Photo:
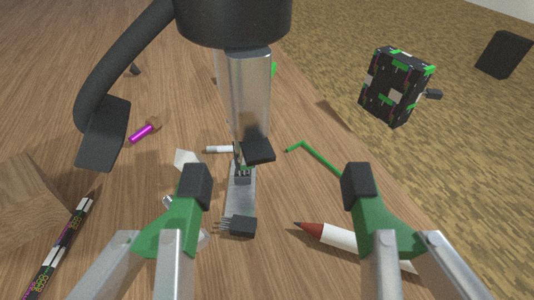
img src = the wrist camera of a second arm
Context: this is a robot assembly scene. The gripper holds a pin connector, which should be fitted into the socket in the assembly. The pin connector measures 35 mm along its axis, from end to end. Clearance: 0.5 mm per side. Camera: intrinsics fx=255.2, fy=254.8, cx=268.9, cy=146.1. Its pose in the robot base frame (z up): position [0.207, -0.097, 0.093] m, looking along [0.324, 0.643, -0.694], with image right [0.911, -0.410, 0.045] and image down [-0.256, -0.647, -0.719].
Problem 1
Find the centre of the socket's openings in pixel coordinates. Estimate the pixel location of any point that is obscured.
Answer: (242, 172)
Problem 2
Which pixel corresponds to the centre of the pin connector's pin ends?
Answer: (243, 172)
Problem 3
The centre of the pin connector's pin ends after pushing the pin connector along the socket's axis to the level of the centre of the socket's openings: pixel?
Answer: (243, 174)
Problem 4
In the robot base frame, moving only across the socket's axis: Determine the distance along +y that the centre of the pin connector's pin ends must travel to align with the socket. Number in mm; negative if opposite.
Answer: 3.0
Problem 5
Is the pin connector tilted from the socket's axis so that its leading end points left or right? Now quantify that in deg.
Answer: Hard to tell from this view: somewhere between 28° left and 6° right. A closer look or another angle would help.
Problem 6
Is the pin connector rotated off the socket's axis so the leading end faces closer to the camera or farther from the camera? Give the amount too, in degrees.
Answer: Hard to tell from this view: somewhere between 9° closer and 25° farther. A closer look or another angle would help.
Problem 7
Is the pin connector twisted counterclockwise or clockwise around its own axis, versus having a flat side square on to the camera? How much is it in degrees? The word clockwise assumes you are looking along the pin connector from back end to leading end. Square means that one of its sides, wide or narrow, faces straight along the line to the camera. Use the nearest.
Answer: Can't tell exactly from this view: probably between 2° counterclockwise and 31° counterclockwise. A closer look or another angle would help.
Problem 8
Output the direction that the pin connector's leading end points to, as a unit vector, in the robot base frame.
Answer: [0.02, -0.01, -1.00]
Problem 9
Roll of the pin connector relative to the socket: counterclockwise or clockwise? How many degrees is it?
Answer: Can't tell exactly from this view: somewhere between 2° counterclockwise and 31° counterclockwise. I'd look again from closer, or from another side.
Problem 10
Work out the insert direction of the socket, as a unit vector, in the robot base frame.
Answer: [0.00, 0.00, -1.00]
